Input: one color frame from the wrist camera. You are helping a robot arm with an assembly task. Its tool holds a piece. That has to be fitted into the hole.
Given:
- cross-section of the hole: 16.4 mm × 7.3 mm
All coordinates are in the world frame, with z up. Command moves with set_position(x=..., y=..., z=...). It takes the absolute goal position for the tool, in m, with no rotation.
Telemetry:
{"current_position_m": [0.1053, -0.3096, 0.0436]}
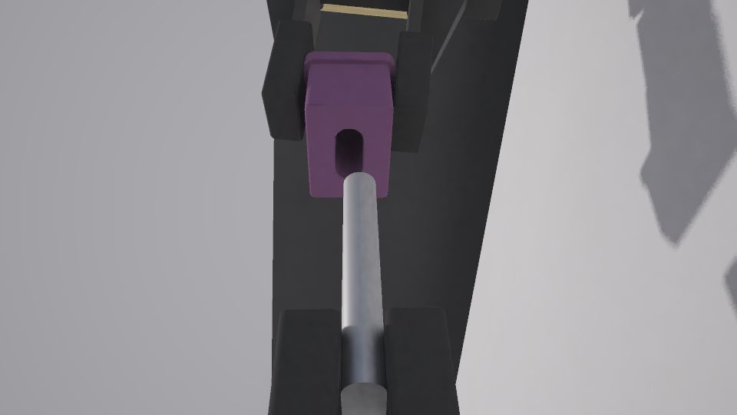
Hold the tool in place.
set_position(x=0.1053, y=-0.3096, z=0.0436)
